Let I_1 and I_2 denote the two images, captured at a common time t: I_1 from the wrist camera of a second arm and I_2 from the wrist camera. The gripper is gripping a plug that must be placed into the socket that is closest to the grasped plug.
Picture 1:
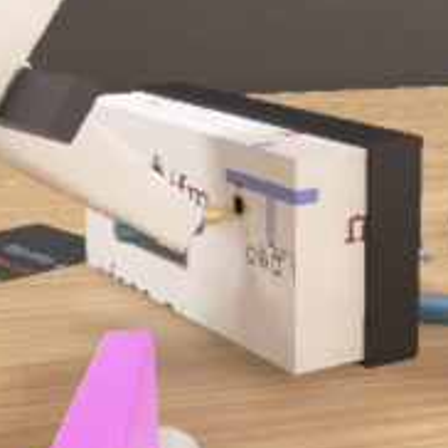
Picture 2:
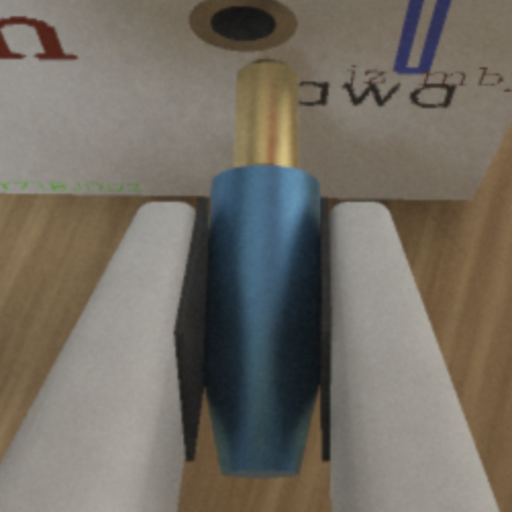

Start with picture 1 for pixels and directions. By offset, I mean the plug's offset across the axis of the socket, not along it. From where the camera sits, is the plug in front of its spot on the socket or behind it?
in front
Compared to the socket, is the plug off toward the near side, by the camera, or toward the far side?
Toward the near side, 1.9 mm.
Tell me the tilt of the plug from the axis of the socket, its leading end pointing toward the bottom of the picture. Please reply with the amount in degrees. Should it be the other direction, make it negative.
-1
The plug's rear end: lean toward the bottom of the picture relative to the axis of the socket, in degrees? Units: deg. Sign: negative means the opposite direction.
+1
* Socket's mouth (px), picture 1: (238,205)
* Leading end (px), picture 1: (231,212)
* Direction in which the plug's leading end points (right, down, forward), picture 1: [0.85, -0.12, 0.52]
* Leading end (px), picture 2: (267,69)
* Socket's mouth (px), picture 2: (243,23)
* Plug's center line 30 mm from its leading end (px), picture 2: (261,416)
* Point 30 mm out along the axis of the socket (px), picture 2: (232,361)
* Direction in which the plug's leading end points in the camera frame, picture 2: [0.00, -0.93, 0.36]
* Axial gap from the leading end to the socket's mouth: 3.9 mm
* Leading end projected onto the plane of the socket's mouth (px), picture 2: (268,30)
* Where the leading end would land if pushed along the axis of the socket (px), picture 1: (243,210)
